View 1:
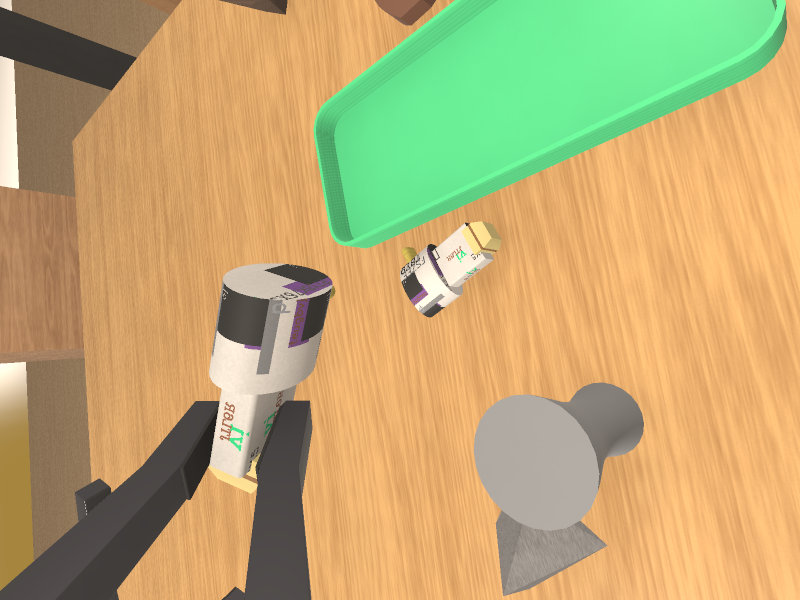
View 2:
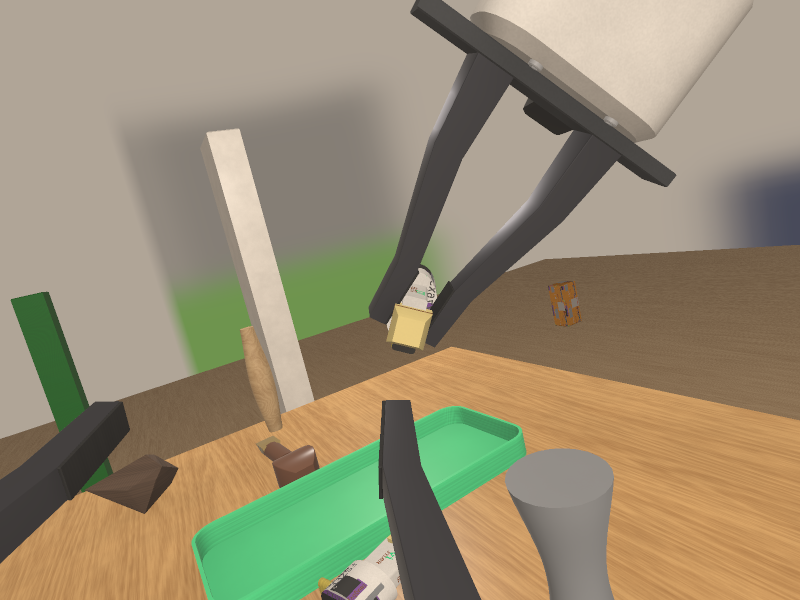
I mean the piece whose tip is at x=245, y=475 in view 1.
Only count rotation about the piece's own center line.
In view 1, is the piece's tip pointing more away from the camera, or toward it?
Away

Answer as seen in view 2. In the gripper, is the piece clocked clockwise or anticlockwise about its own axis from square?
Anticlockwise

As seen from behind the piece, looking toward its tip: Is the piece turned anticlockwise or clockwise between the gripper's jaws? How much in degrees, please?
16° clockwise

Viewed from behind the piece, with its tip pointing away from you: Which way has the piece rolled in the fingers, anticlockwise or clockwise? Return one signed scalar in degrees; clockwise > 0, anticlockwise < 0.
16
